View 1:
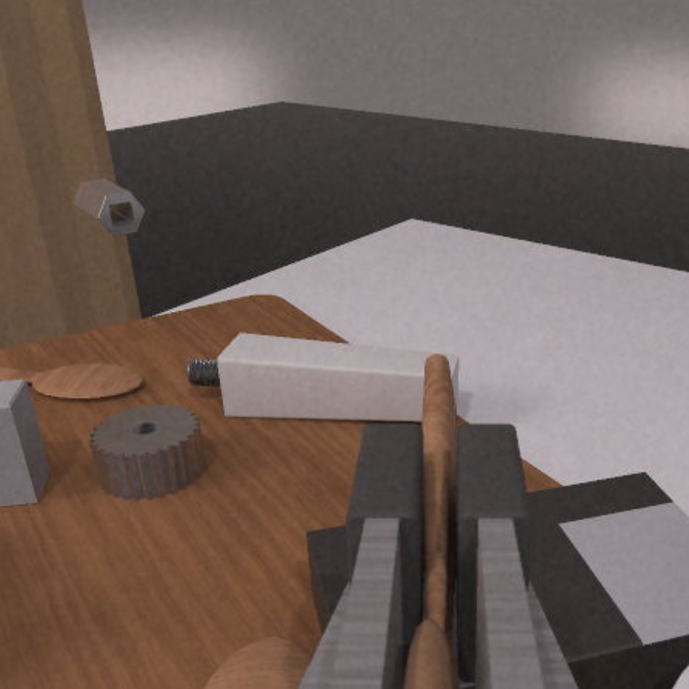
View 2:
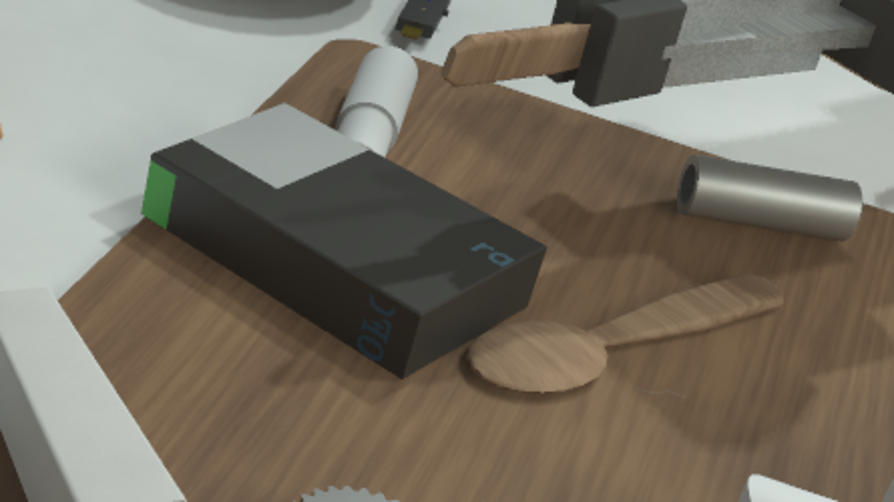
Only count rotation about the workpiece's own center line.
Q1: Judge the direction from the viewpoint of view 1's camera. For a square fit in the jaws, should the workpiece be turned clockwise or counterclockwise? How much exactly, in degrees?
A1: 8° clockwise
